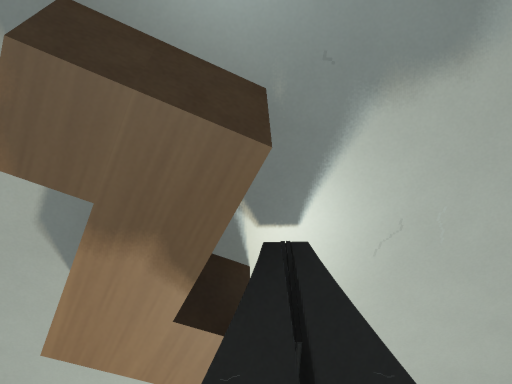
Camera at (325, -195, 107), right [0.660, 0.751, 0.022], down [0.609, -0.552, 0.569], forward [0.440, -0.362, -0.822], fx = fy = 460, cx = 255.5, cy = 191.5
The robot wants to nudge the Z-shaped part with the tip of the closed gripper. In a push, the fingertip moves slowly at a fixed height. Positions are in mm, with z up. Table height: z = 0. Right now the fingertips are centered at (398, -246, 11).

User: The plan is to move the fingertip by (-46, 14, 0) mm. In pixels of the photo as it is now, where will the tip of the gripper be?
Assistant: (204, 115)

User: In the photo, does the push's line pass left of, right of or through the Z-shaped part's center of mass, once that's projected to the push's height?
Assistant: Right of it

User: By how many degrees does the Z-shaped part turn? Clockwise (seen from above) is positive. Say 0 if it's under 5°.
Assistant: -23

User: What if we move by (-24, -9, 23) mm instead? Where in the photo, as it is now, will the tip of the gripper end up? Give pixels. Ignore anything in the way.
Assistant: (192, 289)
